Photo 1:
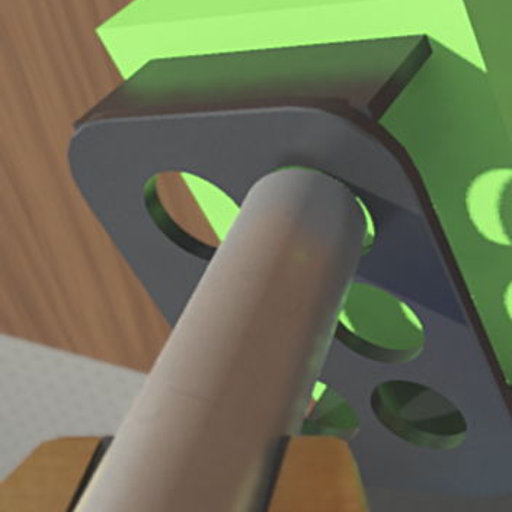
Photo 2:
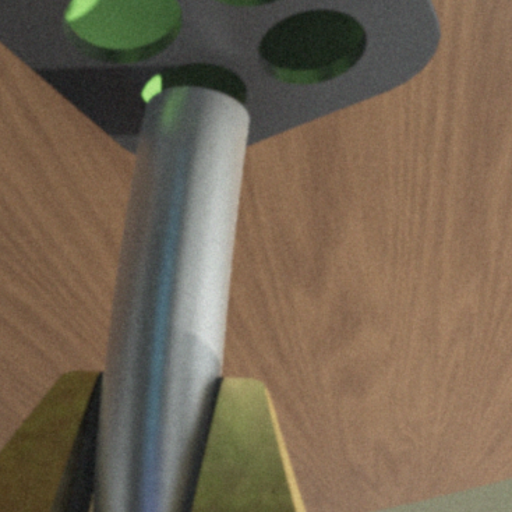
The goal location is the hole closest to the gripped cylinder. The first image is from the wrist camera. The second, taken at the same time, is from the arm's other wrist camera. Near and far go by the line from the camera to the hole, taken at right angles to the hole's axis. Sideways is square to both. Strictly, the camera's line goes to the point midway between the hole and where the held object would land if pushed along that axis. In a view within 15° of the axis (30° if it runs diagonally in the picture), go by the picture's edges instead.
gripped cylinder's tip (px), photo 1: (306, 221)
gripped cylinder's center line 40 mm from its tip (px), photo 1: (209, 441)

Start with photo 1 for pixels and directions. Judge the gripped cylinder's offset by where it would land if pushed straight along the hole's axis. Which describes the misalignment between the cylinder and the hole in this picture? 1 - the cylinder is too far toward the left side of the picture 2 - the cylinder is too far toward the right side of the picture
1

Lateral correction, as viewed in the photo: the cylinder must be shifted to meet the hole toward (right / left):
Right
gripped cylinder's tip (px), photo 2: (197, 114)

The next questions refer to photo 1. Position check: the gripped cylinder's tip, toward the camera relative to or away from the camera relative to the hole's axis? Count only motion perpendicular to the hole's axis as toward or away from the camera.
toward
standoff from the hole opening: 0.2 cm
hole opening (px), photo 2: (194, 98)
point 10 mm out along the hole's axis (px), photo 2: (199, 150)

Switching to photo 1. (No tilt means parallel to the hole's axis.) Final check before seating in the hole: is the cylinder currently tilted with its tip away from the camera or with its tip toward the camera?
It is tilted with its tip 13° away from the camera.

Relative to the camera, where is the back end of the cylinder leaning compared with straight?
Toward the camera
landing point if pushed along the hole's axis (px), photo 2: (196, 102)
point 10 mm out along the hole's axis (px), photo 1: (280, 263)

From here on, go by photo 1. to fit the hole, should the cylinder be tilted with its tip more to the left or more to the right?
right

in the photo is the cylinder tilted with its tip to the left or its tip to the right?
left
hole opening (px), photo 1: (316, 216)
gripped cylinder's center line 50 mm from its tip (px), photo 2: (157, 442)
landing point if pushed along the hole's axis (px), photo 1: (315, 210)

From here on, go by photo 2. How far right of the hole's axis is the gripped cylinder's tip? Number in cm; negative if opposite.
0.0
